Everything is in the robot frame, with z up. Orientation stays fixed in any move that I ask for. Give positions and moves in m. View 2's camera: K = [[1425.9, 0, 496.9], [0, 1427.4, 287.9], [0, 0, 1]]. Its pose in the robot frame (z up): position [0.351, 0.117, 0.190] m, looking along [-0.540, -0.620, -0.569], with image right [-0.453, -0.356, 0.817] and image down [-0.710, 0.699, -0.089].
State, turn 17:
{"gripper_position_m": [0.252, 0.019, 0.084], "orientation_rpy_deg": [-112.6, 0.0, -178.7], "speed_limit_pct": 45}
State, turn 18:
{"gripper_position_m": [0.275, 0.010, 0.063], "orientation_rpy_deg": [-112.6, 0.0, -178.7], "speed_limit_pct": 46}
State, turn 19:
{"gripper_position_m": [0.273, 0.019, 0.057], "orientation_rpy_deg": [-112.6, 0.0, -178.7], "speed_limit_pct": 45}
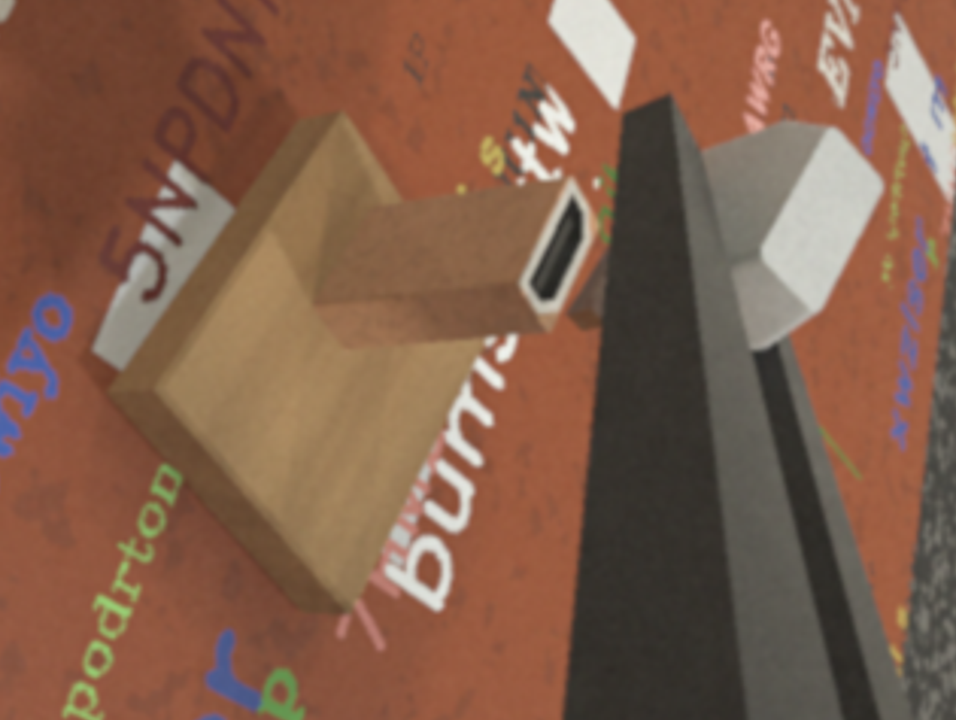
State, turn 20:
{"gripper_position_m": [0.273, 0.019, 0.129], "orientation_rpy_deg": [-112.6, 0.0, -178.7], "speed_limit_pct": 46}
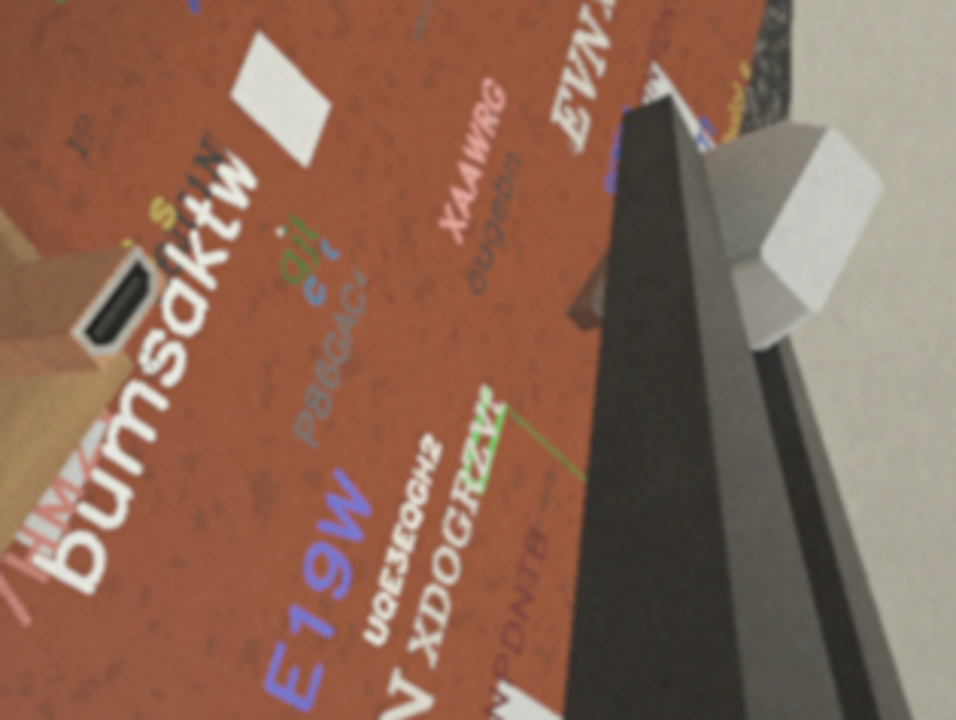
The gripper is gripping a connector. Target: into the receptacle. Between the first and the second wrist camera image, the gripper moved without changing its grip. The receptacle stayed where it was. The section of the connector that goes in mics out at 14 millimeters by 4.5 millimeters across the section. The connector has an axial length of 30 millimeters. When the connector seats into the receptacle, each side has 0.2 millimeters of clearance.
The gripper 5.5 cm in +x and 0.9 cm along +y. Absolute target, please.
[0.328, 0.028, 0.129]
